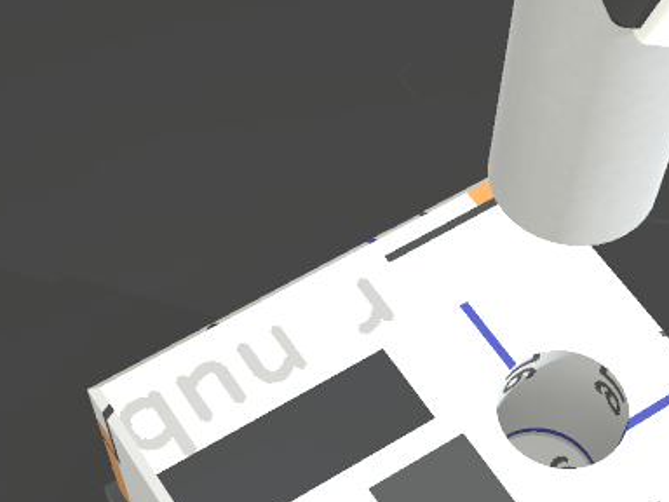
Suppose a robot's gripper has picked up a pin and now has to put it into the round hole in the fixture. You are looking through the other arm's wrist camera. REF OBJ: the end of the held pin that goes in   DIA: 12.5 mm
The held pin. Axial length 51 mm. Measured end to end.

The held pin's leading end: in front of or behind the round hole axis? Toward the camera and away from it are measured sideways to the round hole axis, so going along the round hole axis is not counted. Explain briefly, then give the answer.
Tip at [570, 185], round hole at [562, 408]
Gap along the axis ≈ 35.6 mm
Pushed straight in, it lands at [514, 408]
Its miss has a component of 13.1 px toward the viewer
Scale that way ≈ 9.12 px/mm
Offset = 13.1 / 9.12 = 1.4 mm
Answer: In front
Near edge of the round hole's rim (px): [546, 466]
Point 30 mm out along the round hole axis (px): [619, 229]
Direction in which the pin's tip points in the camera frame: [-0.04, 0.45, 0.89]
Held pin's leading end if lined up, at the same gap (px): [633, 185]
